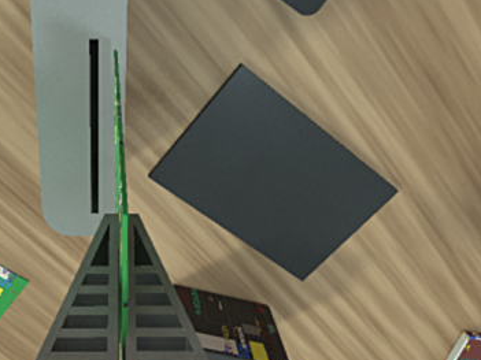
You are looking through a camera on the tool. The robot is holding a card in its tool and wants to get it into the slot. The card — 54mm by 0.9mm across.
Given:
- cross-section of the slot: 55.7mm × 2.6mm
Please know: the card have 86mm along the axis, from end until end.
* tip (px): [116, 142]
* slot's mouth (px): [94, 133]
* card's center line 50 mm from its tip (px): [120, 234]
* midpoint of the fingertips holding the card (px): [121, 239]
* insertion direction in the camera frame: [-0.04, -0.53, 0.85]
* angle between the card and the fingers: 14°
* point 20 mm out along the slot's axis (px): [93, 160]
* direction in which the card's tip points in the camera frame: [-0.04, -0.56, 0.83]
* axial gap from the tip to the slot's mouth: 7.3 mm
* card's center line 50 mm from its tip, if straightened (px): [119, 228]
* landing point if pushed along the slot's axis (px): [115, 133]

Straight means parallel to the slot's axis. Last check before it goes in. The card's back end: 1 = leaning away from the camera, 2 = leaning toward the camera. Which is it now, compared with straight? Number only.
1

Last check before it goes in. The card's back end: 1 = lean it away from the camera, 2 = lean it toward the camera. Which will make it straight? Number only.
2

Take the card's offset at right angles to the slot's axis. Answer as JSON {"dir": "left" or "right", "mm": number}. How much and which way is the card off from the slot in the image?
{"dir": "right", "mm": 6.5}

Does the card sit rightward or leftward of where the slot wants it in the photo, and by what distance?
Rightward, 6.5 mm
